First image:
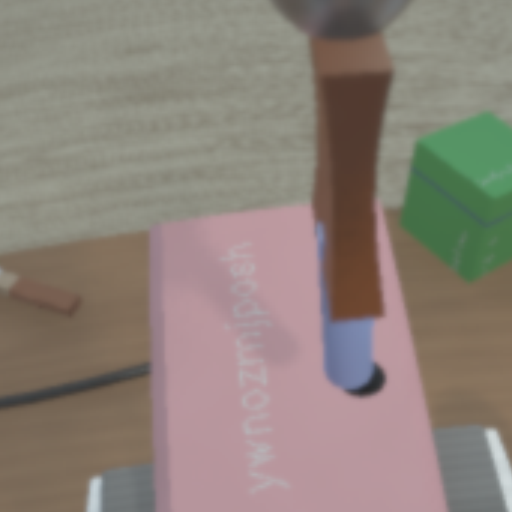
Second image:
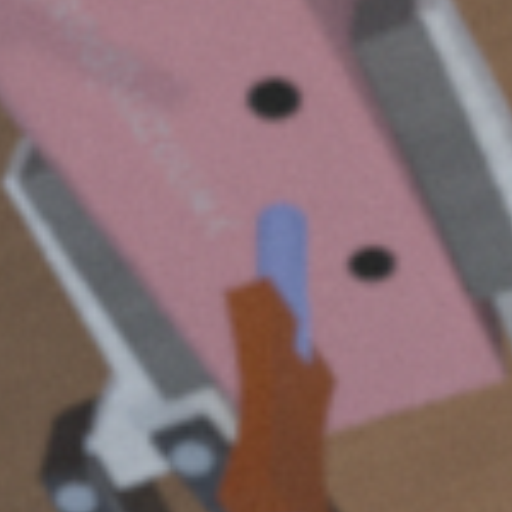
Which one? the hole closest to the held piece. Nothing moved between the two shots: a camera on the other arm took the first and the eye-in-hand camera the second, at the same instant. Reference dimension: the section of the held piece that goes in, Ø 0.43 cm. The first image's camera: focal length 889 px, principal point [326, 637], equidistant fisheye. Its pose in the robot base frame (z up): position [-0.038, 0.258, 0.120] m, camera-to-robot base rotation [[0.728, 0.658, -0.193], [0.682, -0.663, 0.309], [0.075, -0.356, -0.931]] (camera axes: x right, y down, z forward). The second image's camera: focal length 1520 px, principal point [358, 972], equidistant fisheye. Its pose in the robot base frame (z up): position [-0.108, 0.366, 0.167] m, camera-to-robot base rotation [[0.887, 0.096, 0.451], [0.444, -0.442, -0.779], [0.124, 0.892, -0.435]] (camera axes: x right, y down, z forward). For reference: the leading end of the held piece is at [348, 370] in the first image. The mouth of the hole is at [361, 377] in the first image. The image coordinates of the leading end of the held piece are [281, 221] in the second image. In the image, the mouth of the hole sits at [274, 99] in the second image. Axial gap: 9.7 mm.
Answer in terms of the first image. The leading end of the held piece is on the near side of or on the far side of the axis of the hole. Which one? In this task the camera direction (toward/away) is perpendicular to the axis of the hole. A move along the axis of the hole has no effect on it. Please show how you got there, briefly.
The first image: tip at [348, 370], hole at [361, 377]
The second image: tip at [281, 221], hole at [274, 99]
Let g be the gap along the axis, d the offset away from the first image's camera, and s the offset to the right in the first image
s ≈ -1.3 mm
In the first image it looks 0.6 mm out along the axis: 0.59 g + 0.81 d + 0.01 s = 0.6
In the second image it looks 10.8 mm out along the axis: 0.56 g - 0.78 d - 0.25 s = 10.8
Solving: g = 9.8 mm, d = -6.4 mm
Answer: near side

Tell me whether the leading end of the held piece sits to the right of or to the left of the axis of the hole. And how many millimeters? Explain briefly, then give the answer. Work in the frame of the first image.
Tip at [348, 370], hole at [361, 377]
Gap along the axis ≈ 9.7 mm
Pushed straight in, it lands at [348, 428]
Its miss has a component of 13.0 px left
Scale that way ≈ 9.98 px/mm
Offset = 13.0 / 9.98 = 1.3 mm
Answer: left, 1.3 mm

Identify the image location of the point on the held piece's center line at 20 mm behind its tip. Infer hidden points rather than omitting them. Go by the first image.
[345, 208]

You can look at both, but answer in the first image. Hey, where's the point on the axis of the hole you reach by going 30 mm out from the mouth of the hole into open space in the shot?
[363, 151]

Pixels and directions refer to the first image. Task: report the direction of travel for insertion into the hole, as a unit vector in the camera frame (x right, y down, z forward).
[0.03, 0.33, 0.94]

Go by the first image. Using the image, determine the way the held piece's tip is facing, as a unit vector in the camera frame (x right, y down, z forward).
[0.03, 0.33, 0.94]

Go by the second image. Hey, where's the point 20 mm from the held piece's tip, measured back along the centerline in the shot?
[282, 381]

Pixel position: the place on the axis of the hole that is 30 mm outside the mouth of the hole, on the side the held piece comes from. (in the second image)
[273, 324]

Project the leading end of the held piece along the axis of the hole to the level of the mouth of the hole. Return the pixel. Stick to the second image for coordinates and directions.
[281, 155]

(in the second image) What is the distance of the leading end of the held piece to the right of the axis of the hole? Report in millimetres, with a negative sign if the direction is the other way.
0.7
